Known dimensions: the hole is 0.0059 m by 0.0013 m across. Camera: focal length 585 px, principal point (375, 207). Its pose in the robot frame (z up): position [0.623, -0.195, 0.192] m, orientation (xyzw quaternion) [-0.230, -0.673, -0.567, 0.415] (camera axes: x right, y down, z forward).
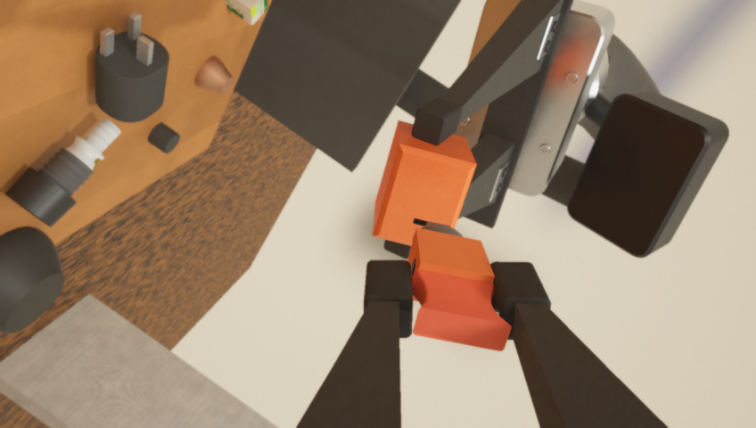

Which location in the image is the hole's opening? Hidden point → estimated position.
(424, 223)
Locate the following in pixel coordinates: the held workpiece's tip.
(438, 225)
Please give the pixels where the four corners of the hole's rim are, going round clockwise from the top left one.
(414, 218), (435, 224), (434, 228), (413, 223)
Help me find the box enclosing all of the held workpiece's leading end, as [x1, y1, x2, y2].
[426, 220, 450, 229]
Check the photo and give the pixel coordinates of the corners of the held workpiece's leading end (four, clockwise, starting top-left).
(427, 220), (450, 225), (449, 229), (426, 225)
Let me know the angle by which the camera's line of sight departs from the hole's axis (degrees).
24 degrees
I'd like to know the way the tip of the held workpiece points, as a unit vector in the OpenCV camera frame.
[0.02, -0.34, 0.94]
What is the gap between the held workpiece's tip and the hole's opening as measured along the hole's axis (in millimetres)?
17 mm
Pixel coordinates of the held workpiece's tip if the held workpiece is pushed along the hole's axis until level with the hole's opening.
(433, 199)
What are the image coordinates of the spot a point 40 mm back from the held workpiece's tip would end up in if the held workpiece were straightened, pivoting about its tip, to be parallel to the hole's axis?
(454, 316)
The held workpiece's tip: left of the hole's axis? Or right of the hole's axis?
right
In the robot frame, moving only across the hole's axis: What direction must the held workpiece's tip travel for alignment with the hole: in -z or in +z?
+z
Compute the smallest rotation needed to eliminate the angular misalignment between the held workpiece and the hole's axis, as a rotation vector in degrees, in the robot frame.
[-1, 0, 2]
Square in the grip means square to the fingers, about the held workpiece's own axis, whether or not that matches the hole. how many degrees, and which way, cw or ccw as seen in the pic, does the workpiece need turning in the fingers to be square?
12° ccw
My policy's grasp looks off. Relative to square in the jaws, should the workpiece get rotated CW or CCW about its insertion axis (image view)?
CCW
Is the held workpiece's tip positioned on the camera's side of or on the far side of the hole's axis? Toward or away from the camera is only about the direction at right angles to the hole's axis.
camera's side
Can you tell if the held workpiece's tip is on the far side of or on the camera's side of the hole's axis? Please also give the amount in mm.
camera's side, 6 mm
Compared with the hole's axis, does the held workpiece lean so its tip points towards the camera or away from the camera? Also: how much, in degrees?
away, 2 degrees
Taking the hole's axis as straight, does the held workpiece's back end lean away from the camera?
no
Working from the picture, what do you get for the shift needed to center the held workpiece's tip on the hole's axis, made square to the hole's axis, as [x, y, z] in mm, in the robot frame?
[5.4, 4.5, 1.8]
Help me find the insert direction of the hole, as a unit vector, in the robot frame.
[-0.58, 0.79, -0.20]
